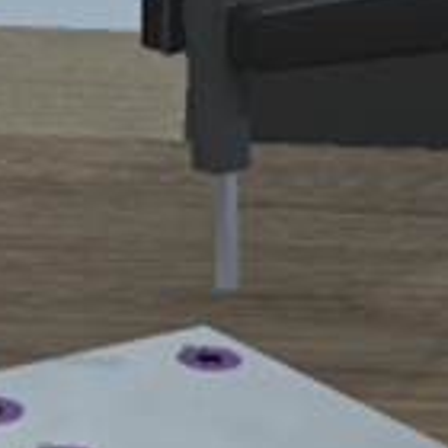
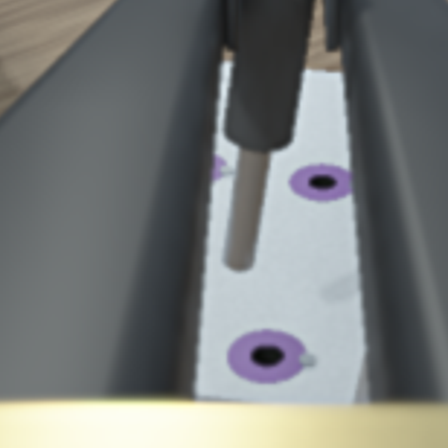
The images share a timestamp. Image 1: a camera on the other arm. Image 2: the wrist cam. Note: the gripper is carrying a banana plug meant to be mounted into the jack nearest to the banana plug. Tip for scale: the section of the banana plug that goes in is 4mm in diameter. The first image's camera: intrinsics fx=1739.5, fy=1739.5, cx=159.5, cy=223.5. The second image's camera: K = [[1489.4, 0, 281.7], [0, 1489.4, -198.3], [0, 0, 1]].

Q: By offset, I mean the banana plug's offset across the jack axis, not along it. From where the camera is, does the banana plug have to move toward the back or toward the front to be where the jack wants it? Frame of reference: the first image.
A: back
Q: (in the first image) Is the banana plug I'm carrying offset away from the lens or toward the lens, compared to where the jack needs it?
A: It's offset toward the lens.
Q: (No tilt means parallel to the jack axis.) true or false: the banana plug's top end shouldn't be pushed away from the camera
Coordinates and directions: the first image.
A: true
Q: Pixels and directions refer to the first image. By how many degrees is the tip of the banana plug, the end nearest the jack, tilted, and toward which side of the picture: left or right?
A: 6° to the right
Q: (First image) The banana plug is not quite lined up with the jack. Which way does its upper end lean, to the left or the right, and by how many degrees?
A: To the left, 6°
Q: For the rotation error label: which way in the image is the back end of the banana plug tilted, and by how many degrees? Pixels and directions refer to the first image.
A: Left, 6°
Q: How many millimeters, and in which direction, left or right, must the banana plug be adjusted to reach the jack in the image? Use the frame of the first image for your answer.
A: 2.0 mm, left
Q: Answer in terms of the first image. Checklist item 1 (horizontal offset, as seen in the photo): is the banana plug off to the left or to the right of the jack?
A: Right
